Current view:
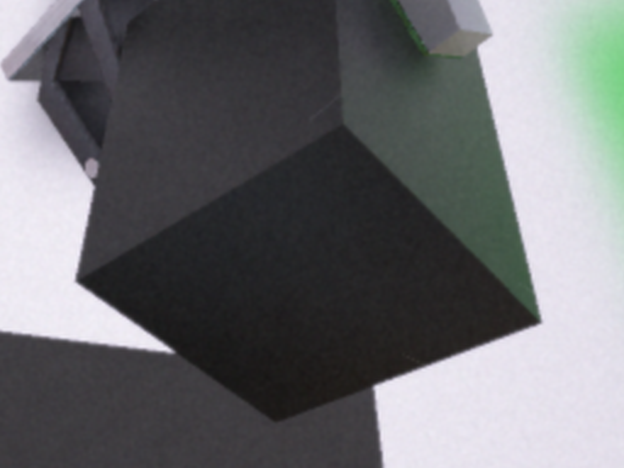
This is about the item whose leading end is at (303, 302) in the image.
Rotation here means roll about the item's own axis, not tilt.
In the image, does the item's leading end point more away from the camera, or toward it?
toward
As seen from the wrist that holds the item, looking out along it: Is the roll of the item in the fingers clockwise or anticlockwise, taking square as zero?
anticlockwise
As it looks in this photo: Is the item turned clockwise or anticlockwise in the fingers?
clockwise
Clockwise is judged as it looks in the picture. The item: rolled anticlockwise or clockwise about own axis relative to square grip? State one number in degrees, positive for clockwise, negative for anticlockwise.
6
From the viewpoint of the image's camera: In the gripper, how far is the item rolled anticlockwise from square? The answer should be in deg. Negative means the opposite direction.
-6
